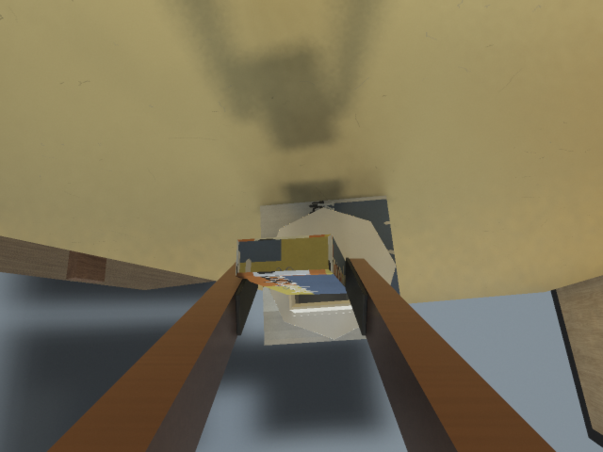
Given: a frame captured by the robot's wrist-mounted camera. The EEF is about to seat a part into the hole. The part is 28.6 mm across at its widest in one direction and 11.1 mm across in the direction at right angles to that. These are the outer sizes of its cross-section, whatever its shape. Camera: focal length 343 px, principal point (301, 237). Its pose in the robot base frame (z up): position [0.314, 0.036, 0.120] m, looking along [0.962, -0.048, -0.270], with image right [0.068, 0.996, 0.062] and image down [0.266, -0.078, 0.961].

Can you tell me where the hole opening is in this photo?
(321, 289)
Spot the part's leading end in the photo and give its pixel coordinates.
(318, 281)
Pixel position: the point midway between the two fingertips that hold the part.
(301, 272)
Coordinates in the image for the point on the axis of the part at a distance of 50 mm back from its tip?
(291, 262)
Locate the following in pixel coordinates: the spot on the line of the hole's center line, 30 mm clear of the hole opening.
(320, 282)
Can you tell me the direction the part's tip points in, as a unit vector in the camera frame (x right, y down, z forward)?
[0.22, 0.25, 0.94]
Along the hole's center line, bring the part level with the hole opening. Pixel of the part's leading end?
(319, 292)
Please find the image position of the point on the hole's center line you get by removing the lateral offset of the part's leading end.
(320, 279)
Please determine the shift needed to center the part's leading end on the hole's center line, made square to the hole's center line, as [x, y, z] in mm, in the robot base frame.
[0.0, 1.0, -1.3]
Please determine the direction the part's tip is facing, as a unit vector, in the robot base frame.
[0.99, 0.15, 0.00]
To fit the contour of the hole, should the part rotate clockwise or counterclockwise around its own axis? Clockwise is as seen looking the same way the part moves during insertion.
counterclockwise
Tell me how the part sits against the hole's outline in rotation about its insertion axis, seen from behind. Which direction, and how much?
Clockwise, 4 degrees
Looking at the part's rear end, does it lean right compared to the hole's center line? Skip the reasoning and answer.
no
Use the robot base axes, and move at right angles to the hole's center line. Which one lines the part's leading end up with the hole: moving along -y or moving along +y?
+y
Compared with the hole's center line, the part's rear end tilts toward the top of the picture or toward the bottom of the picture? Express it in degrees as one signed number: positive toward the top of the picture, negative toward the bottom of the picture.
-1
